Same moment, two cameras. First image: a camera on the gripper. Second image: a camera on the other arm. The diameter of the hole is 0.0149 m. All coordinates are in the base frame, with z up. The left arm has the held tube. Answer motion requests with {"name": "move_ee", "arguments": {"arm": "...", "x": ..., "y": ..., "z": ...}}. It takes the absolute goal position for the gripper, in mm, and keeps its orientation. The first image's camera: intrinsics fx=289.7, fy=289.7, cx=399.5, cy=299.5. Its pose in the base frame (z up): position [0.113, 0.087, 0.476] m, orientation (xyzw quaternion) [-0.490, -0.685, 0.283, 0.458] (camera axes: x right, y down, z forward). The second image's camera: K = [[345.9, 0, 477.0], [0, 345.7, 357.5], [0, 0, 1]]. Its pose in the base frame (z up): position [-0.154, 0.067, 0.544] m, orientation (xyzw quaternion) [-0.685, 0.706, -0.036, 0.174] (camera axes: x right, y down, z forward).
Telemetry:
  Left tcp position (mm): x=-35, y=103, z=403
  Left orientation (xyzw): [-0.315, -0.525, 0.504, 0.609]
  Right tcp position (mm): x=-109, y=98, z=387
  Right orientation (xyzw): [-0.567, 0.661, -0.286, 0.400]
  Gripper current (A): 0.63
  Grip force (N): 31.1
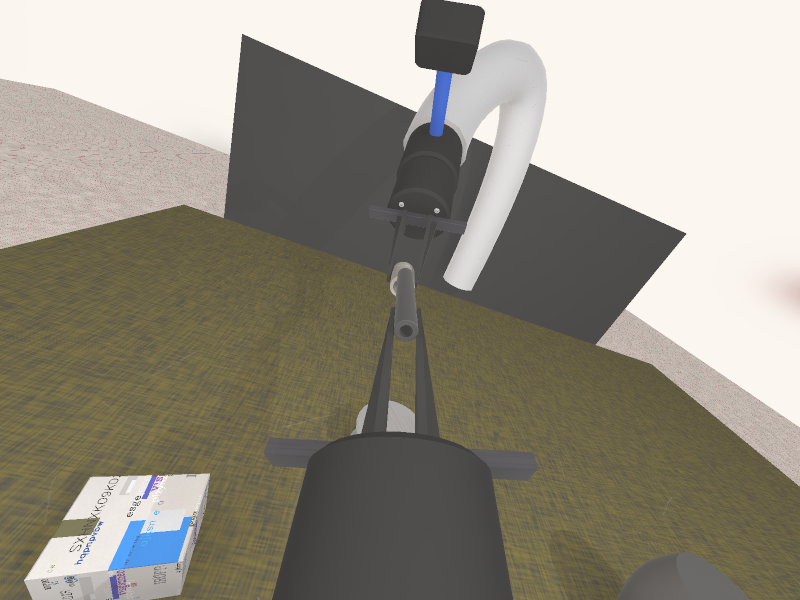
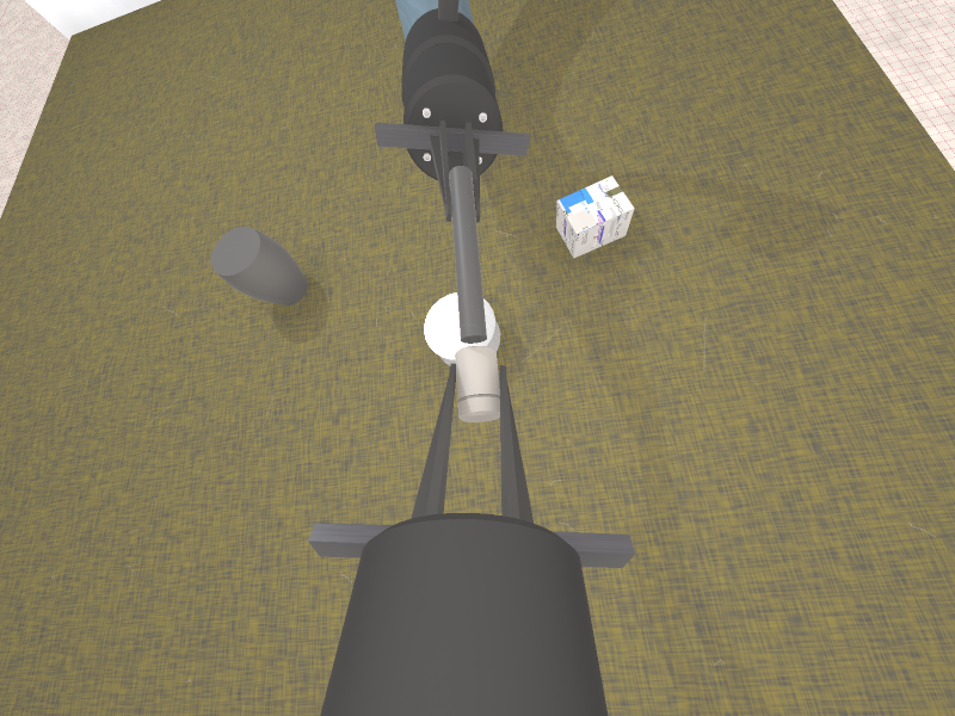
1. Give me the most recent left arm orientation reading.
[-0.315, -0.525, 0.504, 0.609]
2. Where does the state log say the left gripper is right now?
x=-35, y=103, z=403
